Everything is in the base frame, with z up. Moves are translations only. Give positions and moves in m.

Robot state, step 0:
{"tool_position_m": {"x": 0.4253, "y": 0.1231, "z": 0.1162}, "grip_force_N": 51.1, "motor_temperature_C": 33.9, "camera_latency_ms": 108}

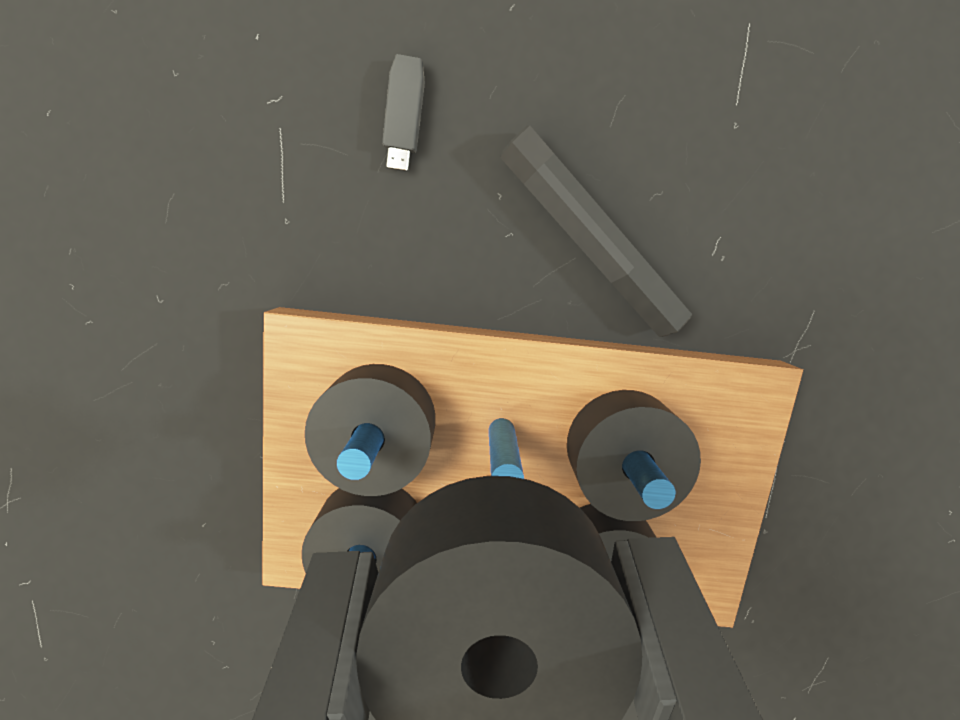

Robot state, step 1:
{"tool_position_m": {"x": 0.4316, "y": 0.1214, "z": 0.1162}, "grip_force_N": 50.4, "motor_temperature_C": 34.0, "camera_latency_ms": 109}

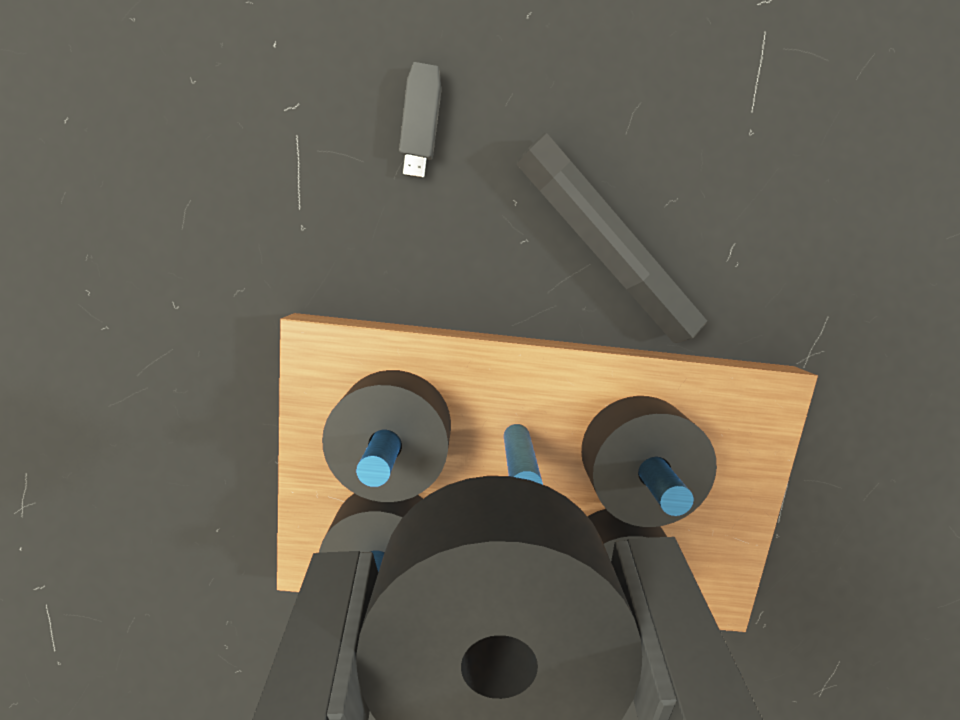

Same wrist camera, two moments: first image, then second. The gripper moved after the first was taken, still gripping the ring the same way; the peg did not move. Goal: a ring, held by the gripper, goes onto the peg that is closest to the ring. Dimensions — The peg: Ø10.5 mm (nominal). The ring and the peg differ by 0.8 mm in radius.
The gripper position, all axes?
{"x": 0.4316, "y": 0.1214, "z": 0.1162}

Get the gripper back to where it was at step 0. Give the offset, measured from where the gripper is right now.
{"x": -0.0063, "y": 0.0017, "z": 0.0000}

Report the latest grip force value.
50.4 N

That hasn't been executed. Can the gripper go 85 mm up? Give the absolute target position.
{"x": 0.4316, "y": 0.1214, "z": 0.2012}
